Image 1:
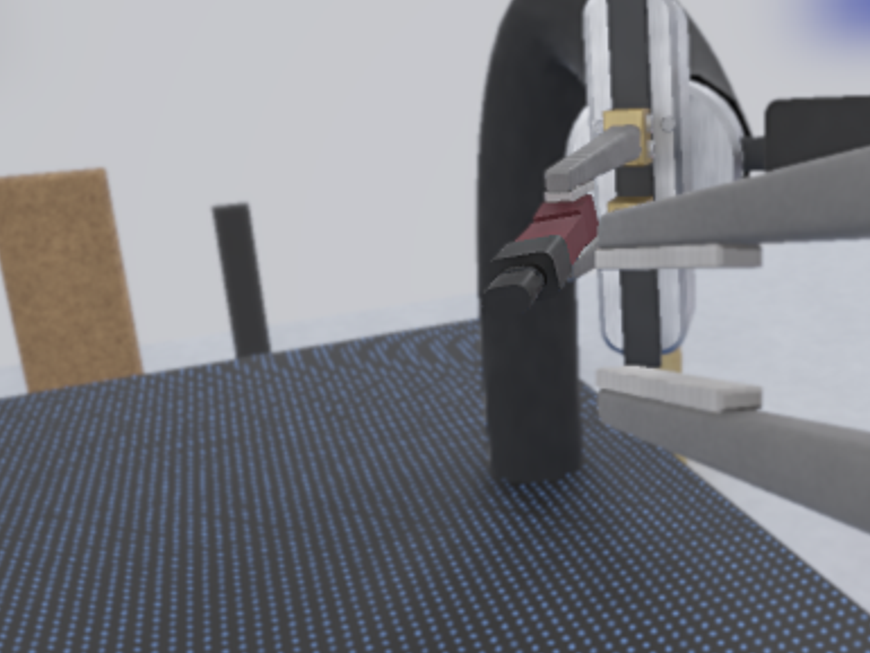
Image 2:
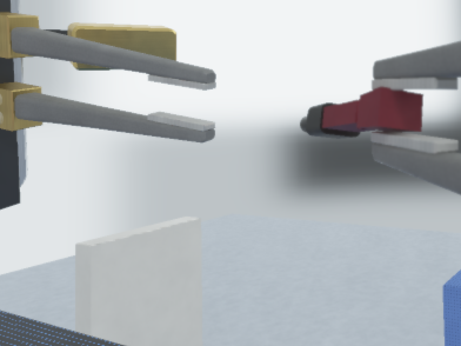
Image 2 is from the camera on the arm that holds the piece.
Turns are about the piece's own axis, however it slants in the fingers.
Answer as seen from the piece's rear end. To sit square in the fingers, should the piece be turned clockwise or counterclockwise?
counterclockwise

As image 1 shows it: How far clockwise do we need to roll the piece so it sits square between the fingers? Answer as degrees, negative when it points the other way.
9

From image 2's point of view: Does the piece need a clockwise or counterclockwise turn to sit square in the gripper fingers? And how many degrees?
counterclockwise, 9°
